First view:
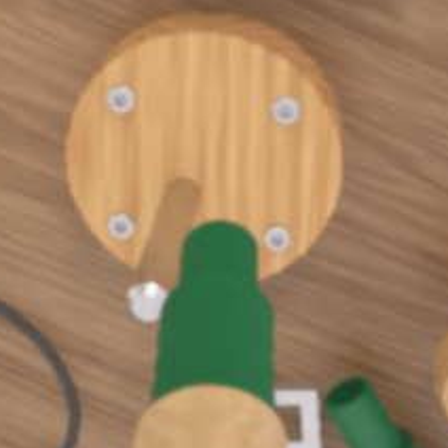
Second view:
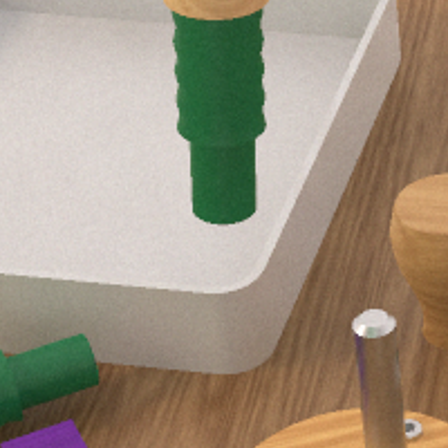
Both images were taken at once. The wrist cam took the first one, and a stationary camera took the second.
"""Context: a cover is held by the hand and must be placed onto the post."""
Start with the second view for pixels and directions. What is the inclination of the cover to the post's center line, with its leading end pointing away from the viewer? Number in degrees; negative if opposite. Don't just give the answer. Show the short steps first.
Leading end at (224, 209)
30 mm back along its center line: (220, 85)
If it were straight, that would be at (208, 93)
The difference has a component of 7.7 px away from the viewer
At about 2.67 px/mm, that's 7.7 / 2.67 = 2.9 mm
Its back end leans asin(2.9 / 30) = 6° that way, so its leading end points toward the viewer
So: -6

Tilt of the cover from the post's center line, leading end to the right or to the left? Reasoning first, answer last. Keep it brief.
Leading end at (224, 209)
30 mm back along its center line: (220, 85)
If it were straight, that would be at (208, 93)
The difference has a component of 11.8 px to the right
At about 4.88 px/mm, that's 11.8 / 4.88 = 2.4 mm
Its back end leans asin(2.4 / 30) = 5° that way, so its leading end points to the left
So: left

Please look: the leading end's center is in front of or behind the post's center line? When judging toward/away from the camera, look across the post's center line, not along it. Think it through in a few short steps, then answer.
The second view: leading end at (224, 209), post at (373, 318)
The first view: leading end at (220, 252), post at (146, 307)
Let g be the gap along the axis, d the offset away from the second view's camera, and s the offset to the right in the second view
s ≈ -28.8 mm
In the second view it looks 26.5 mm out along the axis: 0.78 g + 0.63 d + 0.02 s = 26.5
In the first view it looks 9.2 mm across the axis (right is positive): 0.99 d + 0.12 s = 9.2
Solving: g = 24.4 mm, d = 12.8 mm
So: behind

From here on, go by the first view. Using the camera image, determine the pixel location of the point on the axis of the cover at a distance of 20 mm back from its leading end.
(216, 319)

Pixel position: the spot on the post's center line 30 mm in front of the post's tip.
(121, 388)

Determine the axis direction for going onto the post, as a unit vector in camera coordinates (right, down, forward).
[0.16, -0.50, 0.85]

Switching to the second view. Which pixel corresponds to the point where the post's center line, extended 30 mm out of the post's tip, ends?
(362, 207)

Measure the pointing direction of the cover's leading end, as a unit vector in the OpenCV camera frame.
[-0.05, 0.88, 0.47]

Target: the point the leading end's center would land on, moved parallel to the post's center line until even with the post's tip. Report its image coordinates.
(236, 298)

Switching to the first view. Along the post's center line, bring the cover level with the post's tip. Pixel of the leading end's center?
(234, 193)

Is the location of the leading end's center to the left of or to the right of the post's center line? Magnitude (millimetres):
10.4 mm right
